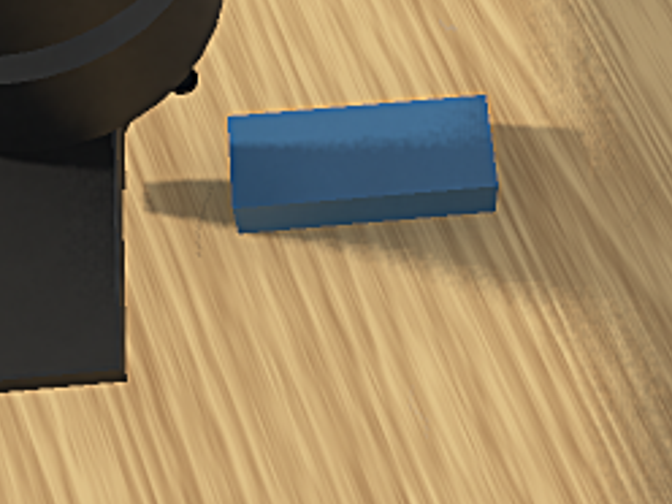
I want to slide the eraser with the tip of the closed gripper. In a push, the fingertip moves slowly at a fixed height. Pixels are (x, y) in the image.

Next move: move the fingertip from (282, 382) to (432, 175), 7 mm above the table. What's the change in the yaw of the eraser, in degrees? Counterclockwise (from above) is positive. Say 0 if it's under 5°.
20
